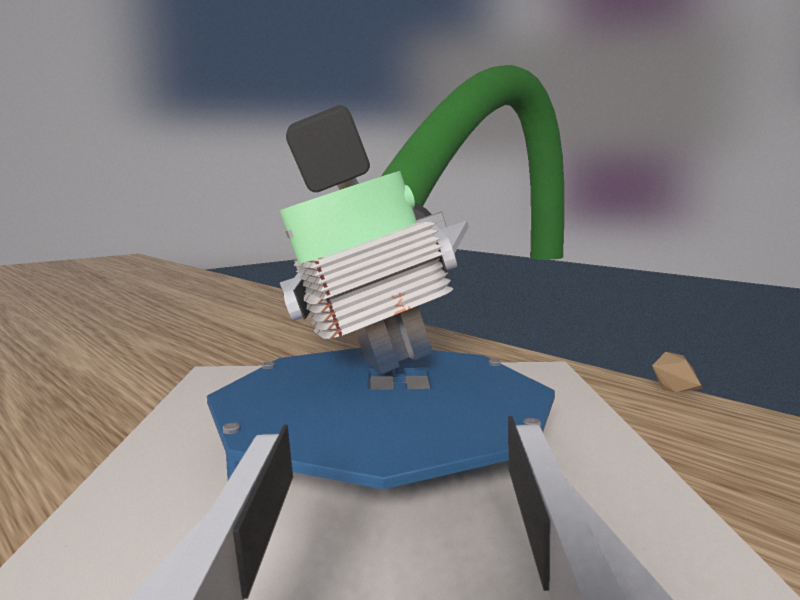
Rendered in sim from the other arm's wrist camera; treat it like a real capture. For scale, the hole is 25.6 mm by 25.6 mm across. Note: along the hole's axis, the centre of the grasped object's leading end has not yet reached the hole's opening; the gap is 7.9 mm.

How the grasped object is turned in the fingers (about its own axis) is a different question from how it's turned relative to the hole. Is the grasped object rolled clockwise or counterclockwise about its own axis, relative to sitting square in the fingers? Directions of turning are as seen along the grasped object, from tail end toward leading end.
Counterclockwise
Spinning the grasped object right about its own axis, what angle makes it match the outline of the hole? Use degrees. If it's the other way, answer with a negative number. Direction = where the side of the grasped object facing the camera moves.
-17.3
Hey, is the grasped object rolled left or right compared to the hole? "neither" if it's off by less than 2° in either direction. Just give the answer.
Right
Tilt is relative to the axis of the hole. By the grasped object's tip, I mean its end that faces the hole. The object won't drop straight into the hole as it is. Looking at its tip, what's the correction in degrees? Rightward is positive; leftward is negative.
-18.1°
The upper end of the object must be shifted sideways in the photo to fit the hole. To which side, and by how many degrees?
Right, 18.1°
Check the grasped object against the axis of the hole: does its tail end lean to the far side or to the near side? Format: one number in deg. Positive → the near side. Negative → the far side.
-1.0
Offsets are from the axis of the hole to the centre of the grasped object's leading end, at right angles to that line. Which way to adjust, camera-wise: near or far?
Near.
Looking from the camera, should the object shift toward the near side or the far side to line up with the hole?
Near side
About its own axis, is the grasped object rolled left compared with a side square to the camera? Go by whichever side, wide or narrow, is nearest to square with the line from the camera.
No
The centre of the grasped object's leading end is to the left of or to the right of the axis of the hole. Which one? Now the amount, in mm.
Left, 0.4 mm
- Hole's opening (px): [399, 377]
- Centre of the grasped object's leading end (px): [398, 358]
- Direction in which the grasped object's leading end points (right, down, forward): [0.31, 0.93, 0.18]
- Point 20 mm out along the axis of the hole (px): [399, 333]
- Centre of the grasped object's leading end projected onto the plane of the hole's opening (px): [399, 376]
